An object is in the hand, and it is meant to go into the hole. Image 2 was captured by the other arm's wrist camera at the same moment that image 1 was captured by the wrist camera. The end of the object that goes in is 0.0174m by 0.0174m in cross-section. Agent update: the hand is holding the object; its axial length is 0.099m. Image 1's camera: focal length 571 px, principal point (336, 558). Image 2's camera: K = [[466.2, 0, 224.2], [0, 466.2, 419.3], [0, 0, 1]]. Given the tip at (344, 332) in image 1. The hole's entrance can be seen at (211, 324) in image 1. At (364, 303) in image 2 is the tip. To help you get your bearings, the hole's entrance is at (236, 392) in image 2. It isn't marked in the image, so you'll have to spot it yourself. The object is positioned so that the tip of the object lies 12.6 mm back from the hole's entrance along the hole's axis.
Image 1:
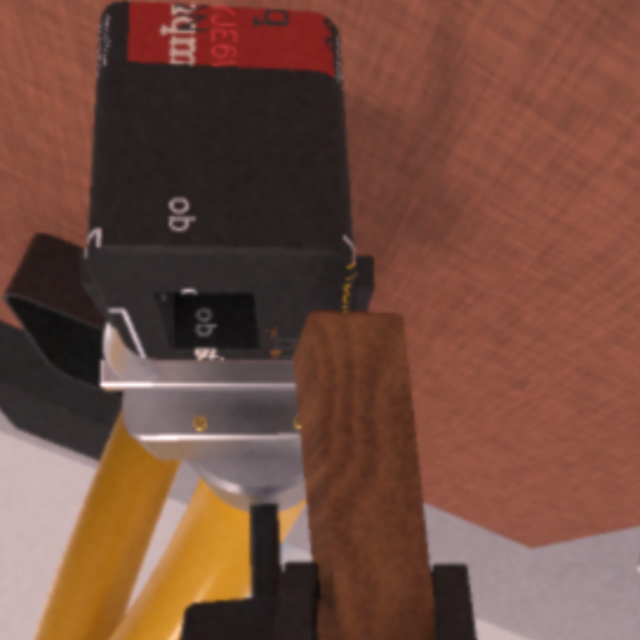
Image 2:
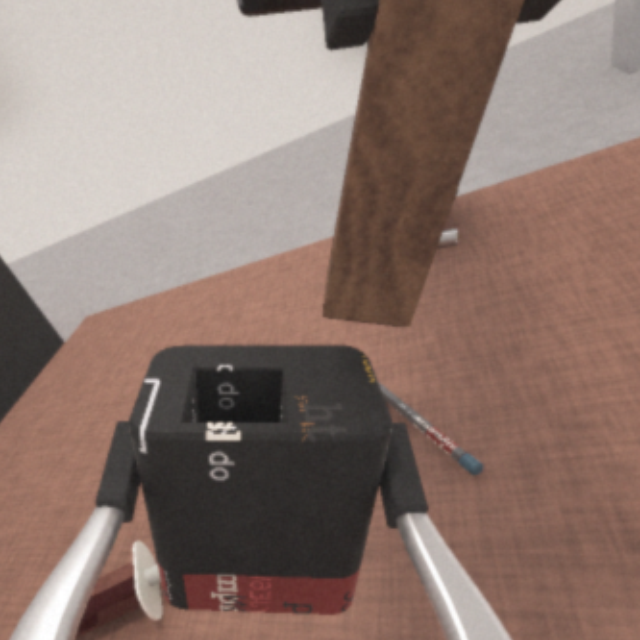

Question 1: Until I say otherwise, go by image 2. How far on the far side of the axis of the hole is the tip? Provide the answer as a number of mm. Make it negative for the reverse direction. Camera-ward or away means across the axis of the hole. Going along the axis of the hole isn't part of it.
18.6
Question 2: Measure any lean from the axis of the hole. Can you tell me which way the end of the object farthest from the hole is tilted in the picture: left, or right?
Right
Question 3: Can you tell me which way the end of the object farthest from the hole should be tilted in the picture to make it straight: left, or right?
Left
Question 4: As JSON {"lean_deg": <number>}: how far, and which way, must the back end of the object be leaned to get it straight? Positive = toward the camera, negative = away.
{"lean_deg": -8}
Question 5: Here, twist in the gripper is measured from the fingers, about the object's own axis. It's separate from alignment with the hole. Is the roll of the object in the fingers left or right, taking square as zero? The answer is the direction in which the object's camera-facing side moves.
left
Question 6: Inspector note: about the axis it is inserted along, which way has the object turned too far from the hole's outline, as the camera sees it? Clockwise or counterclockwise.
clockwise
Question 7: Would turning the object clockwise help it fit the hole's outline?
No.
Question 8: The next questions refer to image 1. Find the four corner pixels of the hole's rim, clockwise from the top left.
(154, 293), (254, 294), (258, 351), (173, 350)
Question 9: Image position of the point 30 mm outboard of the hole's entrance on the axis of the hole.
(211, 451)
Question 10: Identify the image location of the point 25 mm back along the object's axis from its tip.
(357, 459)
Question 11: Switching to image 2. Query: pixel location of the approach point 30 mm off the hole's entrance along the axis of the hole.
(232, 246)
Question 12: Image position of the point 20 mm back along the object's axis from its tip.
(388, 209)
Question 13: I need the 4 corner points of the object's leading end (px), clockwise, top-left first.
(330, 282), (398, 289), (402, 327), (326, 318)
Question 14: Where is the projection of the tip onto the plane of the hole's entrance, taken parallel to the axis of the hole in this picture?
(356, 354)
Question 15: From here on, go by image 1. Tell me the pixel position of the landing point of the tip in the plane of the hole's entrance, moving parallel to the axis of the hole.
(341, 275)
